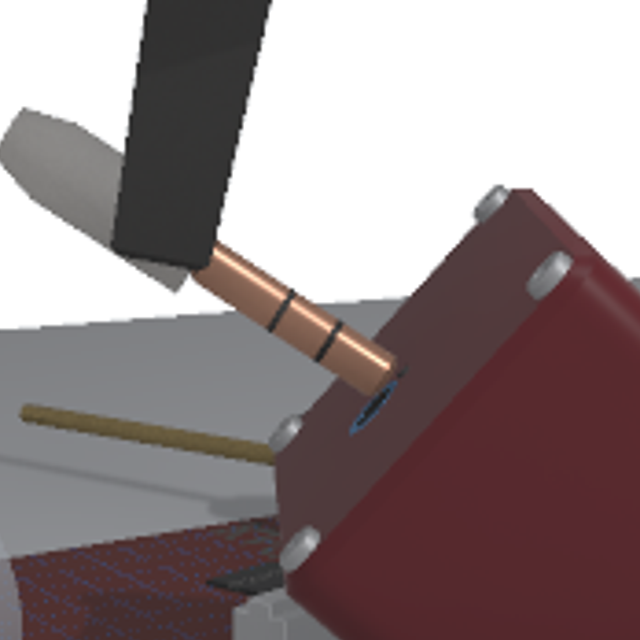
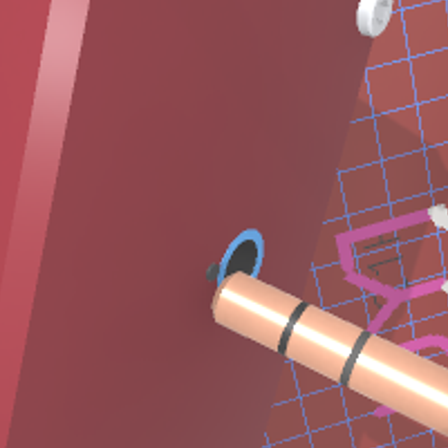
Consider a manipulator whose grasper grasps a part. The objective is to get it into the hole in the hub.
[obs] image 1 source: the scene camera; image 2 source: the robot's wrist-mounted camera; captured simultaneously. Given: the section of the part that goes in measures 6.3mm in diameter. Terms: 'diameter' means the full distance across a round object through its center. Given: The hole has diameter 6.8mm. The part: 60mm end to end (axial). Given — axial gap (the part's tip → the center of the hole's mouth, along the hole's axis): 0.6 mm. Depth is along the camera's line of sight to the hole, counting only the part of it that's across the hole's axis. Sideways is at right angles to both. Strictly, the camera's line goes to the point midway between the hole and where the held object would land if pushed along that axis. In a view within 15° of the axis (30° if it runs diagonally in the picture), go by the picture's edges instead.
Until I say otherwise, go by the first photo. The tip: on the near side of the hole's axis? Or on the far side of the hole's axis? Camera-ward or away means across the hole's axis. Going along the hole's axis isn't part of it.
far side

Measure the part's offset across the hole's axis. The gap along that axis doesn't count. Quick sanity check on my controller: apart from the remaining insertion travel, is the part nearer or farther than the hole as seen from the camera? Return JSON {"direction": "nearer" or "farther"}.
{"direction": "farther"}

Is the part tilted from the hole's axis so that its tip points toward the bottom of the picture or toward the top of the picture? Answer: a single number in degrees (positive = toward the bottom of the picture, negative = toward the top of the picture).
-9

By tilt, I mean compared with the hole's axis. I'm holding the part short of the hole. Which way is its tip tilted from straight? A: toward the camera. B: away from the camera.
A

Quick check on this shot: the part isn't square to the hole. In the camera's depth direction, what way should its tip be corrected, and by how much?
Away from the camera, 7°

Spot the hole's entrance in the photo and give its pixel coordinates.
(373, 407)

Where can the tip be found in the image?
(387, 380)

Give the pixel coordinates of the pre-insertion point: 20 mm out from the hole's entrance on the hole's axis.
(261, 307)

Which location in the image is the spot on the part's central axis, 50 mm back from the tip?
(72, 173)

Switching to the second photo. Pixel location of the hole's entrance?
(241, 266)

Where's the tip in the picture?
(222, 293)

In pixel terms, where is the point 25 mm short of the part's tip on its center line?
(425, 391)

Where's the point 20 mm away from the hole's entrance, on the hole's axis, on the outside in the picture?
(394, 329)

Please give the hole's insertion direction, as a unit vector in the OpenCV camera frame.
[-0.83, -0.34, 0.45]

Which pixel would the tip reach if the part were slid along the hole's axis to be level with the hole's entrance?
(218, 291)

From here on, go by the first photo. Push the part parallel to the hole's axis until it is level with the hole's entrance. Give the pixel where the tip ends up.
(390, 383)

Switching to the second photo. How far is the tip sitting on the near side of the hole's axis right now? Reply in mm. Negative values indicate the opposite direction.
3

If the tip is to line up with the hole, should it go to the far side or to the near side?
far side
